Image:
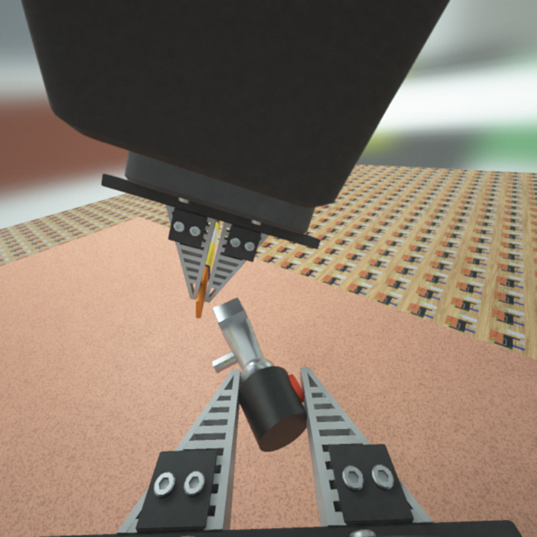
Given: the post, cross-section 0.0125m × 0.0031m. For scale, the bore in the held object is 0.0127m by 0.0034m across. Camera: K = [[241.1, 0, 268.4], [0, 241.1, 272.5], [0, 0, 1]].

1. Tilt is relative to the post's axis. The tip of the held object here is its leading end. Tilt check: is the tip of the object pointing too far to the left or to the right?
left
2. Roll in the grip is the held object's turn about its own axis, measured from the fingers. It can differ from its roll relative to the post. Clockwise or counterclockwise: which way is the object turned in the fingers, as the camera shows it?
counterclockwise
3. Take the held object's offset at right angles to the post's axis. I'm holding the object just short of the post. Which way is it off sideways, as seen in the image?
Right.
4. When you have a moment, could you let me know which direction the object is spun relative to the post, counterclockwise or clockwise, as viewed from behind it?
Counterclockwise
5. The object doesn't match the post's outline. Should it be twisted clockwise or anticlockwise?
clockwise
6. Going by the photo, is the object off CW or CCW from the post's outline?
It's off 21° CCW.
